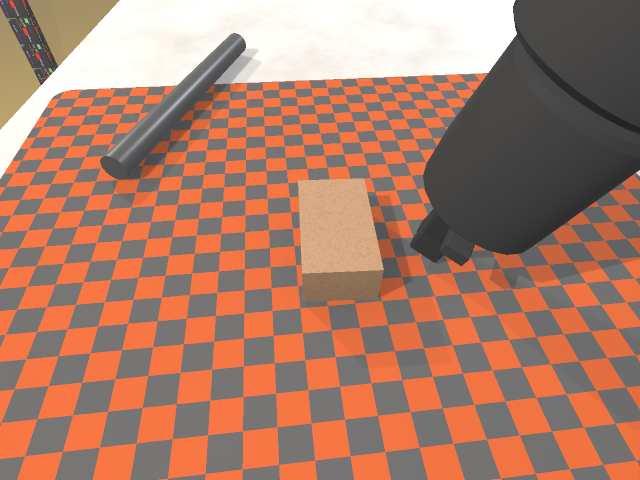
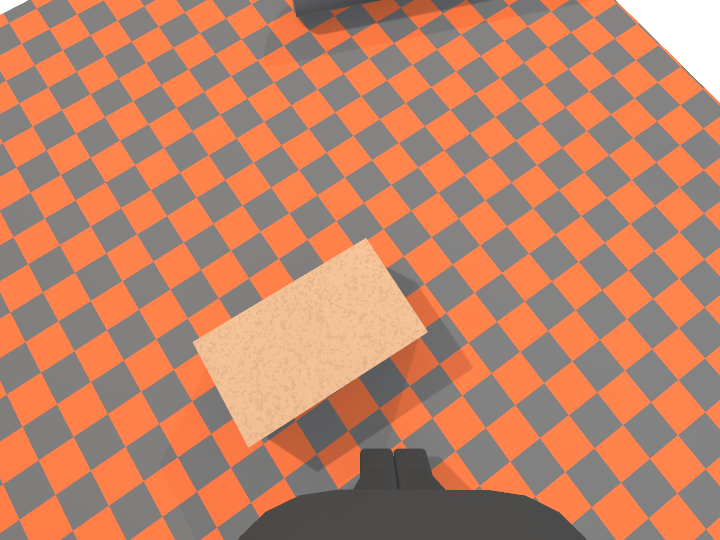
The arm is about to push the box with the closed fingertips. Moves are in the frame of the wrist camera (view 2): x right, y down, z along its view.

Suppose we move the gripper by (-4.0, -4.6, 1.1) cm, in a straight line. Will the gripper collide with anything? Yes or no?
Yes

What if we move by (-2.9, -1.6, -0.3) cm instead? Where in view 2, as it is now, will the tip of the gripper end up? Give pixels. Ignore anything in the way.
(302, 423)
